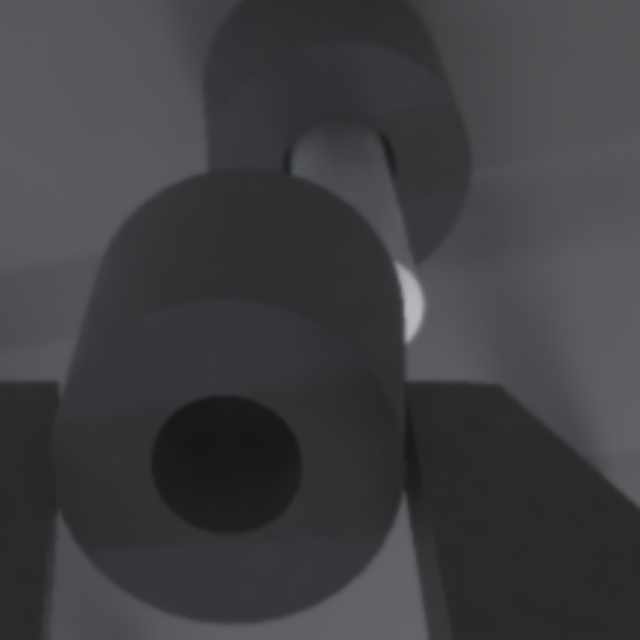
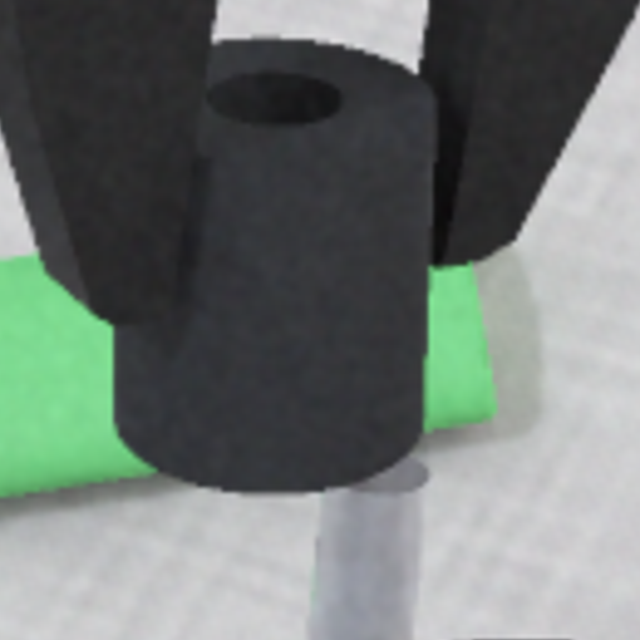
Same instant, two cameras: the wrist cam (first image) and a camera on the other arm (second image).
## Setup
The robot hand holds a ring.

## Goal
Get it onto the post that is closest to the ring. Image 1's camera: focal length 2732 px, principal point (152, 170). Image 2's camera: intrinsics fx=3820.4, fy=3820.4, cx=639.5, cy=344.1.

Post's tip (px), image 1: (368, 307)
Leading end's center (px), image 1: (247, 314)
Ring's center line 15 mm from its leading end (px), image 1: (233, 419)
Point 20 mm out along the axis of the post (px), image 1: (397, 442)
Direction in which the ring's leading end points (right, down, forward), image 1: [0.09, -0.32, 0.94]
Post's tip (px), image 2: (376, 471)
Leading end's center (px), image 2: (269, 422)
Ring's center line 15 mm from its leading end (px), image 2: (273, 191)
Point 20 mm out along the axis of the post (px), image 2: (407, 161)
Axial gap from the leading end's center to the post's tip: 4.1 mm
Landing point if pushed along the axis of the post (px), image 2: (264, 485)
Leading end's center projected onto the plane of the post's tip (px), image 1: (245, 289)
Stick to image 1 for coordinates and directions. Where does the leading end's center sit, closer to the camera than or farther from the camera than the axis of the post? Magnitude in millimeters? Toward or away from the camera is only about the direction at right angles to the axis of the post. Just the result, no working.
2.3 mm closer
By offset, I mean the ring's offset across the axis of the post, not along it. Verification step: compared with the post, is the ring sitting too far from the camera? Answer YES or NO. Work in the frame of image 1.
NO
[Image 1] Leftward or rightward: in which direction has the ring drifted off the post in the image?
Leftward
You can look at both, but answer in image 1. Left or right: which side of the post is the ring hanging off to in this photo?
left
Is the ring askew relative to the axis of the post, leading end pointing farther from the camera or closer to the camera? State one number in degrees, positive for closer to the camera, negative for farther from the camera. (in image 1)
0
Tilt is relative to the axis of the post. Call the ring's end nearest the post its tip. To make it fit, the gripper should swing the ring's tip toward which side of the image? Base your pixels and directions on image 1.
Left
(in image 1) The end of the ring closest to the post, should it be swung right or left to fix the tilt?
It should be swung left.
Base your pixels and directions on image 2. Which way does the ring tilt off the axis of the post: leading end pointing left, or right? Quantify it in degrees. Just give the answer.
3 deg right
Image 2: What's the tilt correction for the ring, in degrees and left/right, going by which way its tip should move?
3° left
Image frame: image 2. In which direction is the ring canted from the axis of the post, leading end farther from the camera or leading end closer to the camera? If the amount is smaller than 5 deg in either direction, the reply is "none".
none
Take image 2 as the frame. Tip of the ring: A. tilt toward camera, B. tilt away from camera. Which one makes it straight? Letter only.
A
